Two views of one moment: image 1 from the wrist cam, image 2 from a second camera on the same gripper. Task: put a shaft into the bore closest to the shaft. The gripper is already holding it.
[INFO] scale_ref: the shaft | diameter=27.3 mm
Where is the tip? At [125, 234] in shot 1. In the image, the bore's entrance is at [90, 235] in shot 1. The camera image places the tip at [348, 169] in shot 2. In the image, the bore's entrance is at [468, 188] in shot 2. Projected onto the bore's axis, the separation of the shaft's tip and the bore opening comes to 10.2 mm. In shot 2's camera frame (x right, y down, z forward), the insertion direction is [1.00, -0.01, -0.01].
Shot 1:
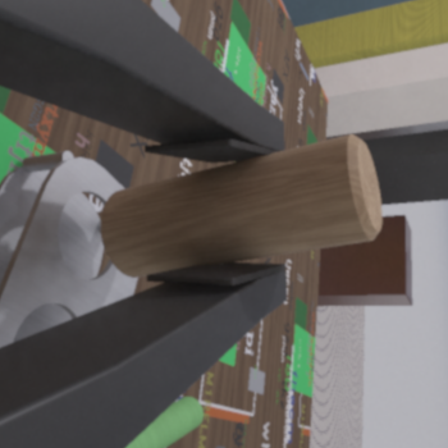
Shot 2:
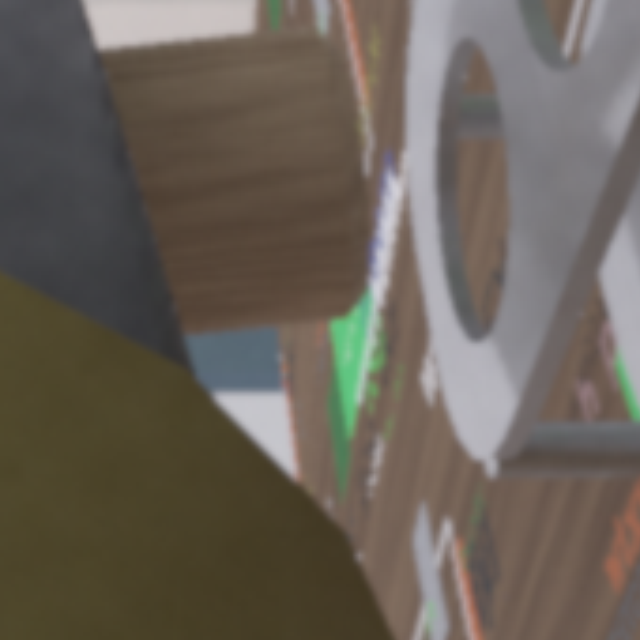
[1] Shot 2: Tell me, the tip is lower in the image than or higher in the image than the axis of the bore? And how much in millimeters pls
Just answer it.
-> Higher, 2 mm
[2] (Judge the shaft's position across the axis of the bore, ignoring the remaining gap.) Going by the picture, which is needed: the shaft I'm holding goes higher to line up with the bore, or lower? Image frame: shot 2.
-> lower
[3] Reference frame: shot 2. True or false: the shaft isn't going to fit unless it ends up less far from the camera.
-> True
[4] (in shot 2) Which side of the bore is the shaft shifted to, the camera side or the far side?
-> The far side, 4 mm.
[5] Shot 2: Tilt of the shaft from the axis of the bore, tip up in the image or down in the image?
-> Up
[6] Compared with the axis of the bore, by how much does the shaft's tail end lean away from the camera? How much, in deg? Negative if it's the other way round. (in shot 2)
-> 3
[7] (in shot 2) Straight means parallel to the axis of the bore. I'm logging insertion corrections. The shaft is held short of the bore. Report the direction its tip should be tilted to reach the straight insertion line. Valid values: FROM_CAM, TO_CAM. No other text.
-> FROM_CAM
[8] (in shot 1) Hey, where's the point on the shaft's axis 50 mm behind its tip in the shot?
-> [274, 204]
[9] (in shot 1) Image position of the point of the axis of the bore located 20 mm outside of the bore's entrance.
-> [144, 231]
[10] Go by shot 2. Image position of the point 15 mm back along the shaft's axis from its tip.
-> [188, 185]
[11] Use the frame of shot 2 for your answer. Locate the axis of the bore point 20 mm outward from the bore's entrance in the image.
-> [248, 190]
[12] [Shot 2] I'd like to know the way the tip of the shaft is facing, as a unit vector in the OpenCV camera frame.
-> [0.99, -0.11, -0.04]
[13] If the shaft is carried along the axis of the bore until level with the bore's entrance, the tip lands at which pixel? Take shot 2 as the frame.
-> [458, 168]
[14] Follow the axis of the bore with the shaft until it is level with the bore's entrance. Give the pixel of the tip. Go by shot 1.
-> [99, 236]
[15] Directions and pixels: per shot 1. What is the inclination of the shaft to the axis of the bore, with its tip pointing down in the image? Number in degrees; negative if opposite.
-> 6
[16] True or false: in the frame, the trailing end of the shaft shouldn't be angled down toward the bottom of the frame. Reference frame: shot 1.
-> False
